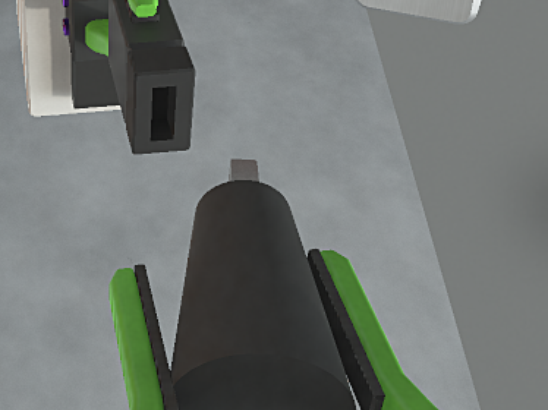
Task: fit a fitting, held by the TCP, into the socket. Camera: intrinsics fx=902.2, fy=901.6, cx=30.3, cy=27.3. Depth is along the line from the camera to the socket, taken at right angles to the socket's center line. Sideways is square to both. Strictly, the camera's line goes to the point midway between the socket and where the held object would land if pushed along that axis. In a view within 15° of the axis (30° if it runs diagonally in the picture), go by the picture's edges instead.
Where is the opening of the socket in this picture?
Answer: (163, 114)
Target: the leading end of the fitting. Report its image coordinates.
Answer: (239, 186)
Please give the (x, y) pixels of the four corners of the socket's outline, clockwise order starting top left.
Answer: (152, 87), (176, 85), (173, 139), (150, 141)
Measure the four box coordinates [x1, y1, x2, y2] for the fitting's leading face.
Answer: [224, 158, 255, 213]
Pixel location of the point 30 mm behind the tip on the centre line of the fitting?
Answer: (255, 378)
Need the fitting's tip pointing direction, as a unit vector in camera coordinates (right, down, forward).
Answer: [0.13, -0.57, 0.81]
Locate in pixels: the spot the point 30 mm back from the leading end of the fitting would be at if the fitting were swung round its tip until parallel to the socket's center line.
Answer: (312, 374)
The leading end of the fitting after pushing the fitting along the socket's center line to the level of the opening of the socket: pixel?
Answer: (200, 85)
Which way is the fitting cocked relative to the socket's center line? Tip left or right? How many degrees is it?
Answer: Right, 12 degrees
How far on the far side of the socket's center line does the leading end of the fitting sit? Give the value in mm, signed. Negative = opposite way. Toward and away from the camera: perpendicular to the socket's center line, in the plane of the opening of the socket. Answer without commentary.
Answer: -3
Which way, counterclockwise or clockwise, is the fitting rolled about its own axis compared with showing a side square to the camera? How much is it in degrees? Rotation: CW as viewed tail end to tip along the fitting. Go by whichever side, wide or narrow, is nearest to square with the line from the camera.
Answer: Clockwise, 8 degrees
